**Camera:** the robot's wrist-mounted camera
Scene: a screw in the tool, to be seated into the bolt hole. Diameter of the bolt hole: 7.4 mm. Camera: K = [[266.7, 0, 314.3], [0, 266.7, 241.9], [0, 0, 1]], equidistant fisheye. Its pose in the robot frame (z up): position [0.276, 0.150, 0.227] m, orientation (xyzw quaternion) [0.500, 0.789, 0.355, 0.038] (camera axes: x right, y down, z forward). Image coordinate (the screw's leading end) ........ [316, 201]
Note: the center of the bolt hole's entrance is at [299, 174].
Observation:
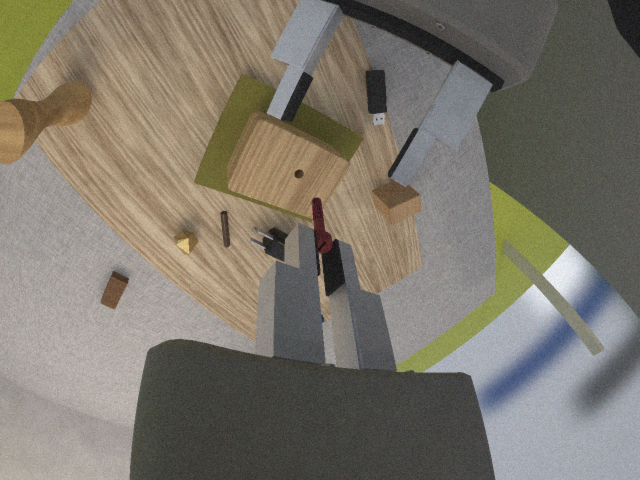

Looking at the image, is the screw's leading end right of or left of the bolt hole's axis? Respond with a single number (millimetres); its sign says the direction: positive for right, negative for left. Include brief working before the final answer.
Tip at [316, 201], bolt hole at [299, 174]
Gap along the axis ≈ 45.4 mm
Pushed straight in, it lands at [297, 171]
Its miss has a component of 1.2 px left
Scale that way ≈ 1.33 px/mm
Offset = 1.2 / 1.33 = 0.9 mm
Final answer: -0.9
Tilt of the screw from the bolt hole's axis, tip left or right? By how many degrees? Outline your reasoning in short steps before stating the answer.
Tip at [316, 201]
30 mm back along its center line: [320, 236]
If it were straight, that would be at [334, 229]
The difference has a component of 13.1 px left
At about 1.89 px/mm, that's 13.1 / 1.89 = 6.9 mm
Its tail end leans asin(6.9 / 30) = 13° that way, so its tip points right
Final answer: right, 13 degrees
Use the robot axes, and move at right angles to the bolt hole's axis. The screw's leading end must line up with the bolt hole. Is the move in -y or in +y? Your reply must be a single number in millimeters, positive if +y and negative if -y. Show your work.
Move right ≈ 0.9 mm, along [-0.52, 0.85, 0.00]
Move down in the image ≈ 1.8 mm, along [0.85, 0.52, 0.00]
y: 0.9 × 0.85 + 1.8 × 0.52 = 1.7 mm
Final answer: +1.7
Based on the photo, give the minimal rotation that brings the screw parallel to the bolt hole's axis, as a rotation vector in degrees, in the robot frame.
[-8, -13, 0]
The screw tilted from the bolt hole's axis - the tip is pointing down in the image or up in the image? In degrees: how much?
up, 7 degrees
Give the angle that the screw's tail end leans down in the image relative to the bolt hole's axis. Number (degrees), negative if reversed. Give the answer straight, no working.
+7
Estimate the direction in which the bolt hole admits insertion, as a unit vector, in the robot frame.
[0.00, 0.00, -1.00]
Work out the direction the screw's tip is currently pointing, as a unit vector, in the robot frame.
[-0.22, 0.14, -0.97]
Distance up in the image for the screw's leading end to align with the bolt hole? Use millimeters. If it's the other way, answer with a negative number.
-1.8
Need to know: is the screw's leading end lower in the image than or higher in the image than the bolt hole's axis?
higher
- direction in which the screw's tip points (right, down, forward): [-0.06, -0.71, 0.70]
